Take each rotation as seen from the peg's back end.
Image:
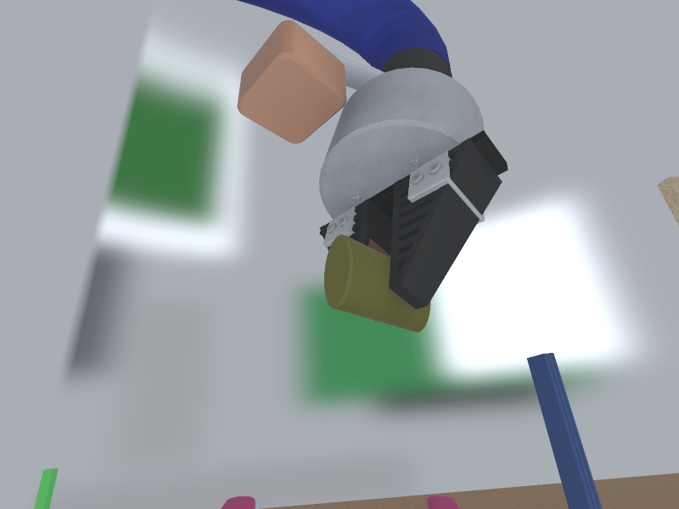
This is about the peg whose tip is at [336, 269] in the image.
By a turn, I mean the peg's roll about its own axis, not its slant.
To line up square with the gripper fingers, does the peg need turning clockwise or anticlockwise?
Clockwise
